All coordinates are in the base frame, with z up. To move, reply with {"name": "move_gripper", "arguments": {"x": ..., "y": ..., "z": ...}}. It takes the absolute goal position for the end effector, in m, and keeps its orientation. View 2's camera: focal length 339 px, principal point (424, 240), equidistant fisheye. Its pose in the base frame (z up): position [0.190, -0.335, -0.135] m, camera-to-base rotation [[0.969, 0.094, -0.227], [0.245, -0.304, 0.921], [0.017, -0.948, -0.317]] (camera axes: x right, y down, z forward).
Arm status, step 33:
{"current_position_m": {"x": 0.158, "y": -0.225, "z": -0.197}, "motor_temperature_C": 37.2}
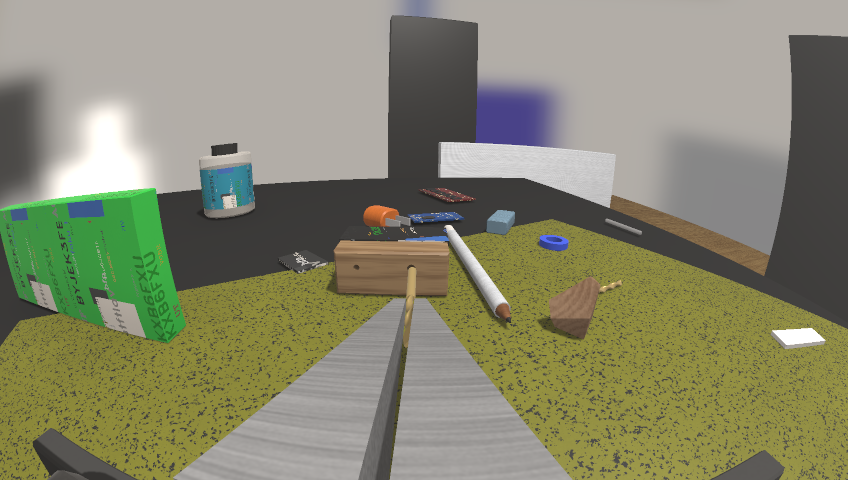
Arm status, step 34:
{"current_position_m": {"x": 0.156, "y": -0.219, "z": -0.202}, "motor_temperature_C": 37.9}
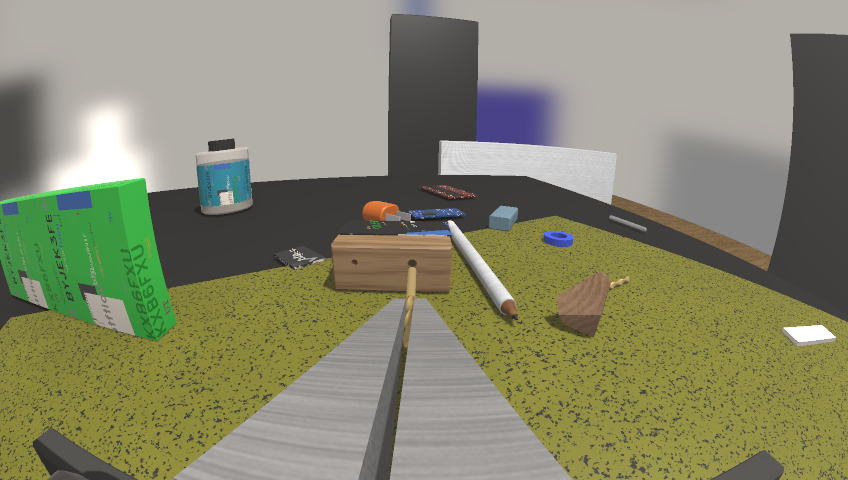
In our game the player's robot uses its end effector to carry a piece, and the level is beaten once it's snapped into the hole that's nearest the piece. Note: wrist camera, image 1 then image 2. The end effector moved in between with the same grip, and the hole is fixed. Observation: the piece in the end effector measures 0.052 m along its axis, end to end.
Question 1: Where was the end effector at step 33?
{"x": 0.158, "y": -0.225, "z": -0.197}
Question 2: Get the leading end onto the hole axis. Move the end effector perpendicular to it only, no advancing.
{"name": "move_gripper", "arguments": {"x": 0.156, "y": -0.219, "z": -0.202}}
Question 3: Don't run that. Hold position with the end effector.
{"name": "move_gripper", "arguments": {"x": 0.156, "y": -0.219, "z": -0.202}}
